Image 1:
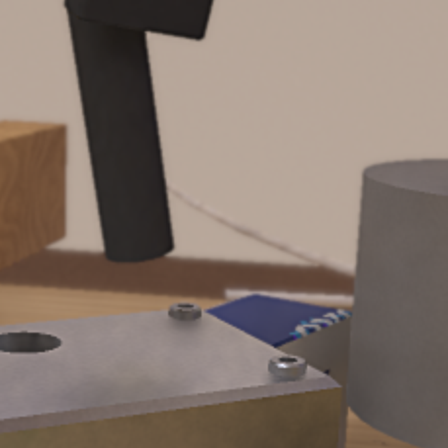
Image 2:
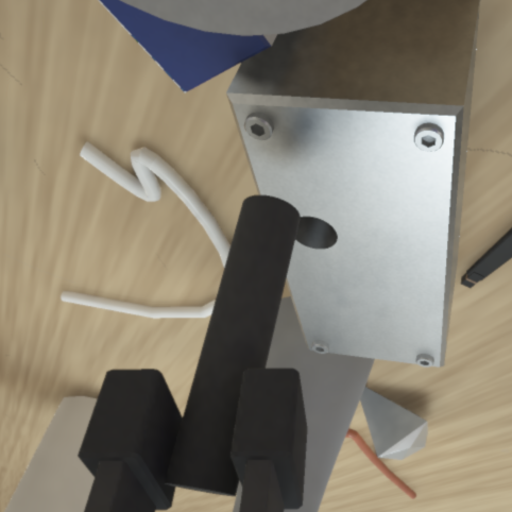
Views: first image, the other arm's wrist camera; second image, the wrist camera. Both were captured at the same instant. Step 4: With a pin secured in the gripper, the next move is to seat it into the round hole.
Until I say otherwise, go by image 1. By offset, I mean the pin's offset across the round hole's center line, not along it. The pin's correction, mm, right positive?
-17.2 mm
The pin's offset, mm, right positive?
17.2 mm
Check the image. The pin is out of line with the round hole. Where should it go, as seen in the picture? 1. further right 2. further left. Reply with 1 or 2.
2
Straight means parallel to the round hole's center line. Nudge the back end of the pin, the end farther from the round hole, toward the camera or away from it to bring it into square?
Away from it
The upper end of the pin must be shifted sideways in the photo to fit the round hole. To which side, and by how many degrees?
Right, 10°
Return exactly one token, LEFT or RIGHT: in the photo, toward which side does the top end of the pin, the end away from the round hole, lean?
LEFT
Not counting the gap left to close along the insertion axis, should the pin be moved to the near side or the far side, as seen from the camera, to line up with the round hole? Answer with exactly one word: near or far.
near
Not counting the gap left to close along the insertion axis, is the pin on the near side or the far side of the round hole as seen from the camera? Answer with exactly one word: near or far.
far
